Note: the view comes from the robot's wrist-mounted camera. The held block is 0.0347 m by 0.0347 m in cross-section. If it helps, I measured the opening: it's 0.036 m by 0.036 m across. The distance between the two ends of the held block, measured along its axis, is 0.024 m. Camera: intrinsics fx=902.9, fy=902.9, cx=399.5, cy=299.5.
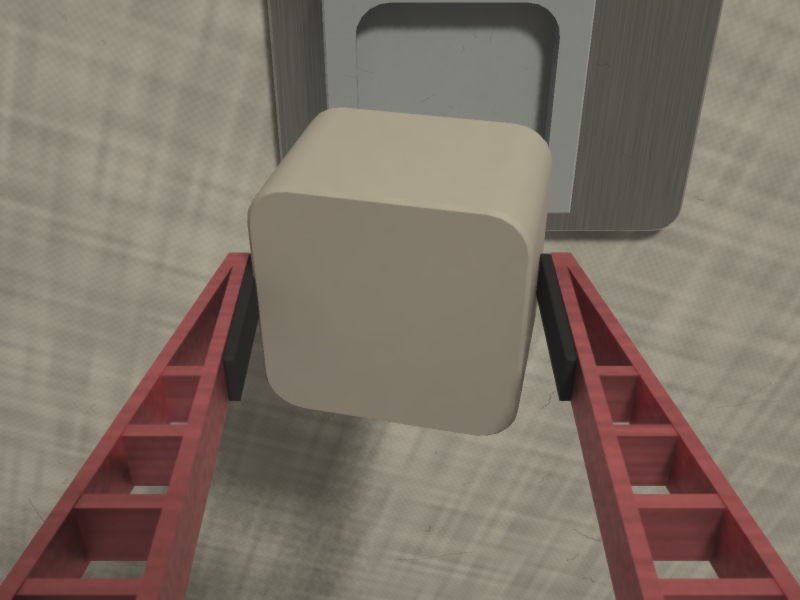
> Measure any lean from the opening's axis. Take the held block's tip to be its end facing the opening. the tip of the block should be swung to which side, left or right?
left

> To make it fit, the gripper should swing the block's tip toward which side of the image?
Left

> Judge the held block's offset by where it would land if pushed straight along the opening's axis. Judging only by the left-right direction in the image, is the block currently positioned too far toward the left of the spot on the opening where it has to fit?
Yes

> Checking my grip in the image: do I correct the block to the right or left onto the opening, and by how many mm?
Right, 6.5 mm

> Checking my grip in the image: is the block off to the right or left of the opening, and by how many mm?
Left, 6.5 mm

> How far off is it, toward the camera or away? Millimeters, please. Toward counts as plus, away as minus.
-1.0 mm
